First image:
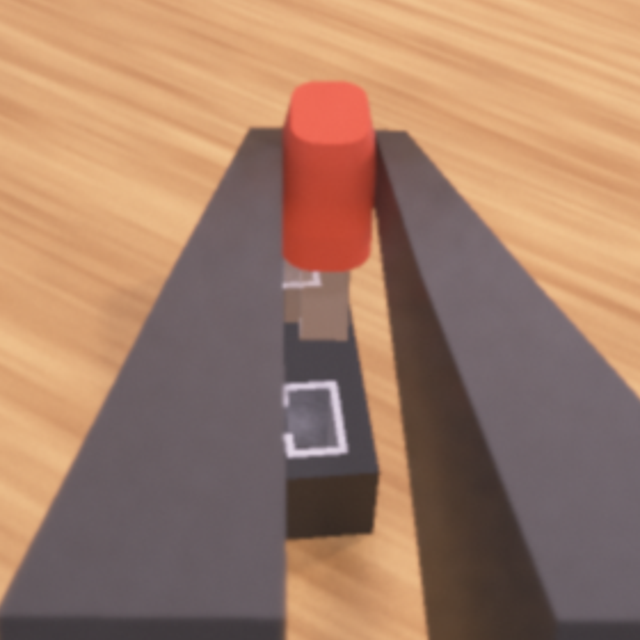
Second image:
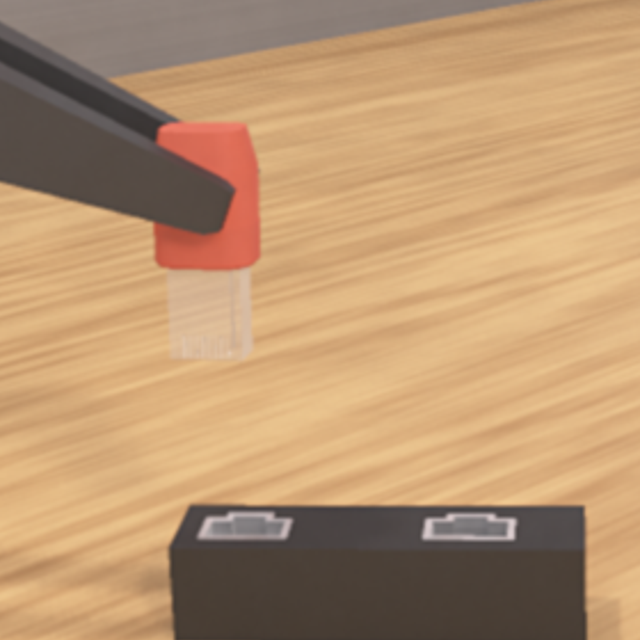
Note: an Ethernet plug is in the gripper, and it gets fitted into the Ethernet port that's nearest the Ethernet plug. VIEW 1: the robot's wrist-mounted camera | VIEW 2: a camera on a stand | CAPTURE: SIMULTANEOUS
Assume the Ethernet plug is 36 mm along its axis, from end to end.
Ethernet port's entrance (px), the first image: (312, 418)
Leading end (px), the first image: (323, 310)
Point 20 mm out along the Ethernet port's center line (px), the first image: (317, 332)
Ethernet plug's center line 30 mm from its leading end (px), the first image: (328, 148)
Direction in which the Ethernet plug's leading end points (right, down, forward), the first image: [-0.03, 0.78, 0.63]
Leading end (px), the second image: (211, 355)
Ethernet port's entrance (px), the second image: (245, 528)
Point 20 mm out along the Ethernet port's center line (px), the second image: (239, 409)
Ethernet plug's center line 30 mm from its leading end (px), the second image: (204, 166)
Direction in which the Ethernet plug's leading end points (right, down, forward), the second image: [0.04, 0.96, 0.29]
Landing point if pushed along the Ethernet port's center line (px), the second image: (221, 528)
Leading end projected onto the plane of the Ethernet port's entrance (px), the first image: (315, 438)
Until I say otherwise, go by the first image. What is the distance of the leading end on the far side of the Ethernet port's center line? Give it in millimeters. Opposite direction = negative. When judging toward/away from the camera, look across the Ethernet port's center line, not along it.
-3.9
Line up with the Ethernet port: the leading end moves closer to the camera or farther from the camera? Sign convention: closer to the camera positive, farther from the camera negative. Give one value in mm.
-3.9
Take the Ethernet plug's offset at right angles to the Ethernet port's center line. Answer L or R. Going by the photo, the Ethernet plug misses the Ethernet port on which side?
R
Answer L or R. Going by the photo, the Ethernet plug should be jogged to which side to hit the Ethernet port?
L
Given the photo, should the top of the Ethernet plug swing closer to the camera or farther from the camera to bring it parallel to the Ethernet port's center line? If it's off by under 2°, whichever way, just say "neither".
neither
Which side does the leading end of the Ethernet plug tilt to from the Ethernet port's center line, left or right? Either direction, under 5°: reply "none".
none
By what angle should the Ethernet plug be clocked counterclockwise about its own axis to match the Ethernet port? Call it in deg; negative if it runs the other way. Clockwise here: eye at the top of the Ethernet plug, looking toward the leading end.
6
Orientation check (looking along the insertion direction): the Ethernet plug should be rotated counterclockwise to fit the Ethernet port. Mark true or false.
True
